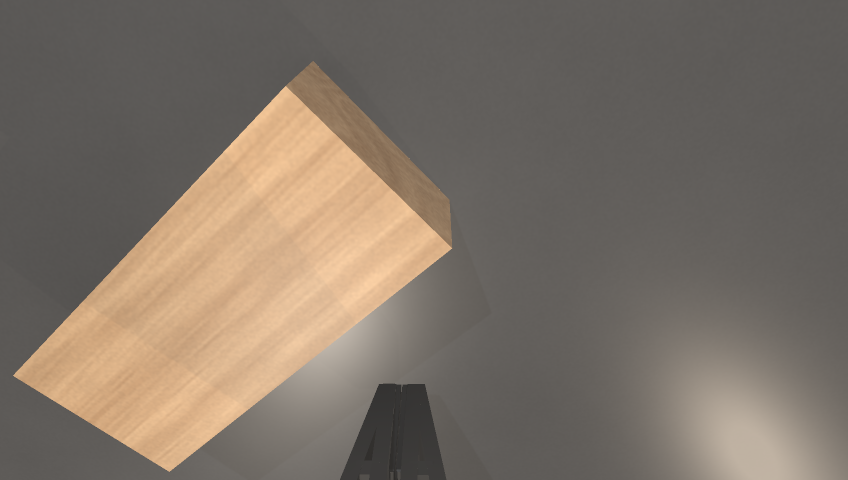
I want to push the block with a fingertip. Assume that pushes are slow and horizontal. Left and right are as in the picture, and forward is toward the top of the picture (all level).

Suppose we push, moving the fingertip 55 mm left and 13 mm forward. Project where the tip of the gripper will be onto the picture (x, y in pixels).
(148, 364)

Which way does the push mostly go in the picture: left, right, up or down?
left

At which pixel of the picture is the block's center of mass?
(234, 286)

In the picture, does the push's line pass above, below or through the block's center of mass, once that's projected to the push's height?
Below it

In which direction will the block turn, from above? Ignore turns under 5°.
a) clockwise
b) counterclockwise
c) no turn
a

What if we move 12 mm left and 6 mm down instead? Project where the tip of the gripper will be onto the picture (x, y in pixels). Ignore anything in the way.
(351, 392)
